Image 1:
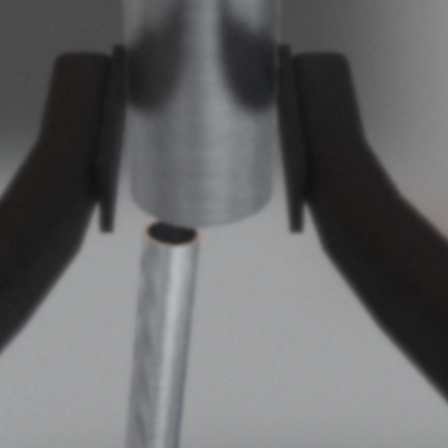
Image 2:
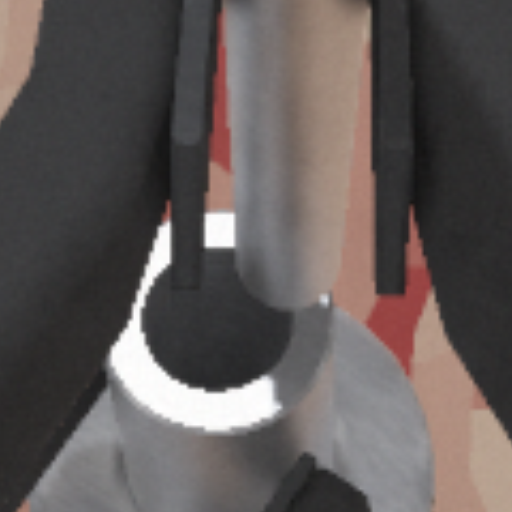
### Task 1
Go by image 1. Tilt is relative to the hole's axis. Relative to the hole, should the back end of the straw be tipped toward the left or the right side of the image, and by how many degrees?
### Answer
Toward the right side, 5 degrees
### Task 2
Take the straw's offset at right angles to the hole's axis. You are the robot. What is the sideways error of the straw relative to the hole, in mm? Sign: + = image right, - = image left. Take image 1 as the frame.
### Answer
-3.4 mm
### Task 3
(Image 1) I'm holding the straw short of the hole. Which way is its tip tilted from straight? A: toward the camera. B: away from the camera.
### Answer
B
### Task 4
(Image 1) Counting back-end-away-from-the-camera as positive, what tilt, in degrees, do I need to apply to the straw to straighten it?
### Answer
6 degrees
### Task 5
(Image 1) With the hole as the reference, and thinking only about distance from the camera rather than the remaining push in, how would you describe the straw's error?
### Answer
Further from the camera than the target
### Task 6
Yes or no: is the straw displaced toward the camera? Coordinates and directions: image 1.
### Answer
No
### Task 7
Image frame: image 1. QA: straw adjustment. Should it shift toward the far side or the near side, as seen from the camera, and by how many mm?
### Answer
Near side, 3.8 mm
